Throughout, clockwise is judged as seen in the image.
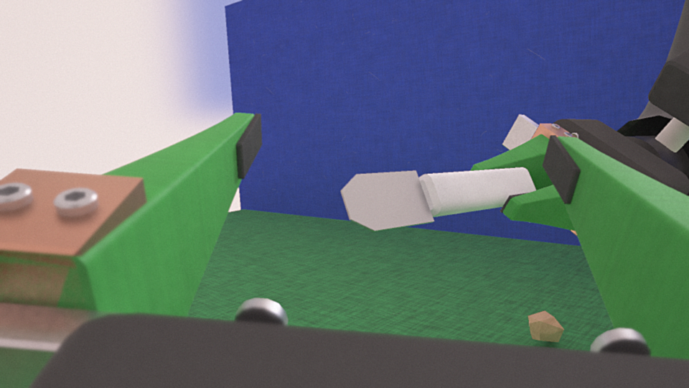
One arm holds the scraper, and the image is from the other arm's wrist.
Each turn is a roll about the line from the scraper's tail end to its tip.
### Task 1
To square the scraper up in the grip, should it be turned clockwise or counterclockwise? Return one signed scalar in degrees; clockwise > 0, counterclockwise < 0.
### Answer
-30
